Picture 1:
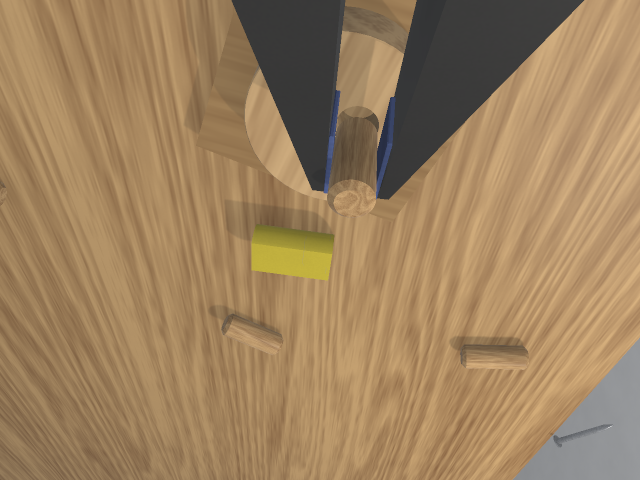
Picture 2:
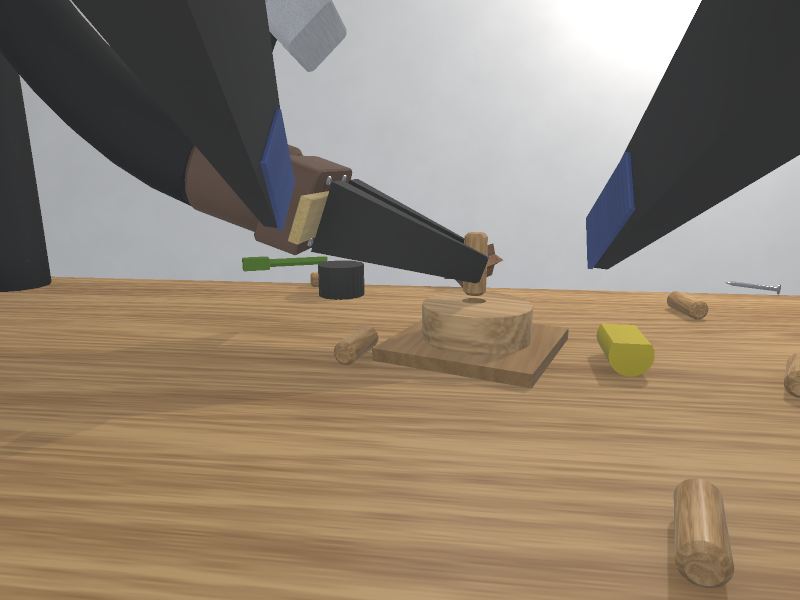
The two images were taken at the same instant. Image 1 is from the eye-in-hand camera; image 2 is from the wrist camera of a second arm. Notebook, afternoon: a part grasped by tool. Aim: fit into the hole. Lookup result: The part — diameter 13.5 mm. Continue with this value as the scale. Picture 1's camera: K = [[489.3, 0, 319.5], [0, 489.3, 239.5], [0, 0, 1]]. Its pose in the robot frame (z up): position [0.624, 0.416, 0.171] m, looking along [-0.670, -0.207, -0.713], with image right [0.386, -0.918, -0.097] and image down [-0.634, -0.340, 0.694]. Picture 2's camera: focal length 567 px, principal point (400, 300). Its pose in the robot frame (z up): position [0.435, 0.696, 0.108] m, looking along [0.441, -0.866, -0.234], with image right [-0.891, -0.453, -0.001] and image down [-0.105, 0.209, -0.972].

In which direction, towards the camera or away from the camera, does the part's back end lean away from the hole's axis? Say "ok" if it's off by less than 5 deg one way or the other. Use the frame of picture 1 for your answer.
ok
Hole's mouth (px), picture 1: (357, 125)
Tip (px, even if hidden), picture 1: (356, 132)
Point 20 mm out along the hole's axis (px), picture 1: (354, 160)
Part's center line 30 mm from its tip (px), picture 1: (352, 189)
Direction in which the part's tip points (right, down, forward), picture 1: [0.10, -0.69, 0.71]
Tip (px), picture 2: (474, 294)
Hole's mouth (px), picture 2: (474, 300)
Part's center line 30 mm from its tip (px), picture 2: (475, 243)
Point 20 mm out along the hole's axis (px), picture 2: (475, 267)
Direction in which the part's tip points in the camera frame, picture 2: [0.00, 0.97, 0.23]
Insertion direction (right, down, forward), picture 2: [0.00, 0.97, 0.23]
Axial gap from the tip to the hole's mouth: 0.004 m
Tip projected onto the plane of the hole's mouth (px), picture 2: (474, 300)
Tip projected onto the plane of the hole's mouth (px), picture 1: (357, 125)
